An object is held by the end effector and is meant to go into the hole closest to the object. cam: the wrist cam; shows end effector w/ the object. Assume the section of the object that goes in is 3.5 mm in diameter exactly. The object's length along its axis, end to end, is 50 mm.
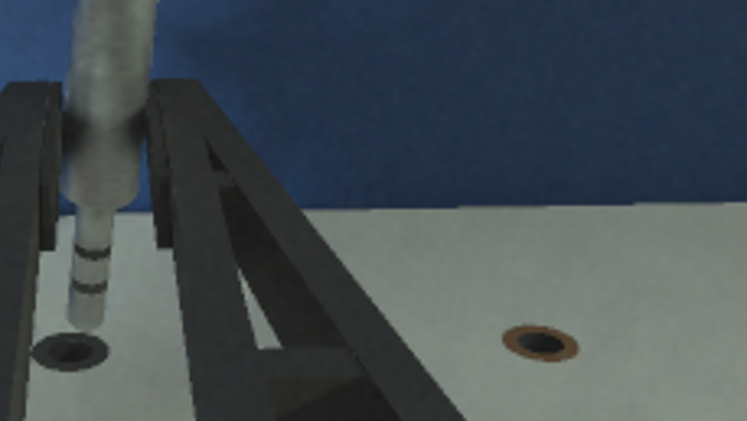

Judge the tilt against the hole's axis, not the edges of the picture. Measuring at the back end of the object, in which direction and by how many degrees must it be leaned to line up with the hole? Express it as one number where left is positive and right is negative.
+6°
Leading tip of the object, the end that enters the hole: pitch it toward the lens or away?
Toward the lens
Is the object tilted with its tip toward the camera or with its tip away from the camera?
It's tilted 11° with its tip away from the camera.
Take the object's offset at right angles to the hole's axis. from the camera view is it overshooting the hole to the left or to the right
to the right
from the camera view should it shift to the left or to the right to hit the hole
to the left
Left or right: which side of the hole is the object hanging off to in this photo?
right
